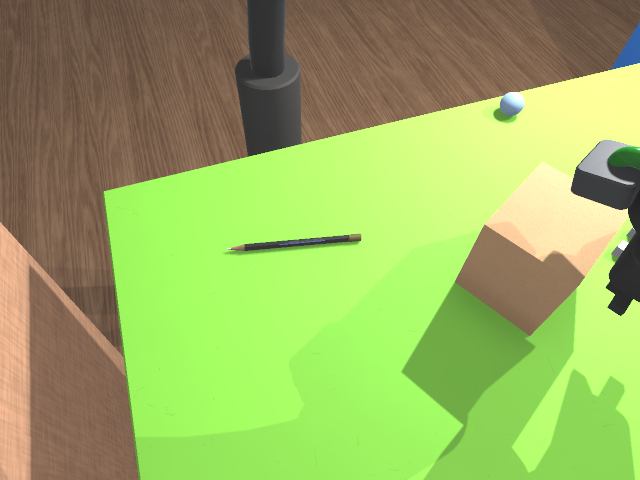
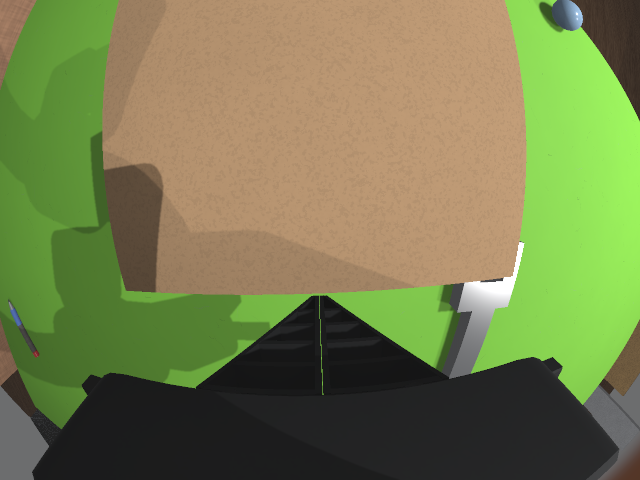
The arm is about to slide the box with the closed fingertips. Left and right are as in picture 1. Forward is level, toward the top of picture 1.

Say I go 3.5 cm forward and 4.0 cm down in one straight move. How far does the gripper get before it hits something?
About 2.5 cm
